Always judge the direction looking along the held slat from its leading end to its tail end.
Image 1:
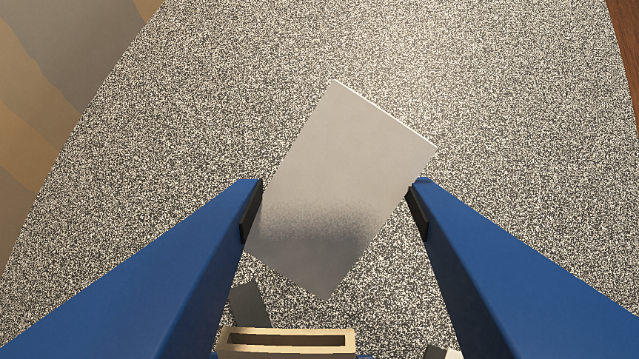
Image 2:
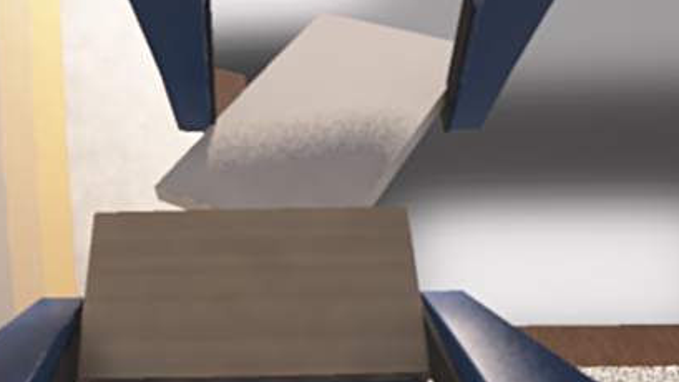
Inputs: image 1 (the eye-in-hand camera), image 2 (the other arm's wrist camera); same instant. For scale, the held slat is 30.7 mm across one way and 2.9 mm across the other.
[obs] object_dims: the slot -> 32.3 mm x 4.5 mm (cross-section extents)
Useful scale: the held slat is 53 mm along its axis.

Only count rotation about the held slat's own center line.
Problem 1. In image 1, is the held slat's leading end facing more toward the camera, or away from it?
away
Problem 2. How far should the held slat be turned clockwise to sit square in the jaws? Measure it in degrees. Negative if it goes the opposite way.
9
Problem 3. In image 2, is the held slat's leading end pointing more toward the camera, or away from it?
toward
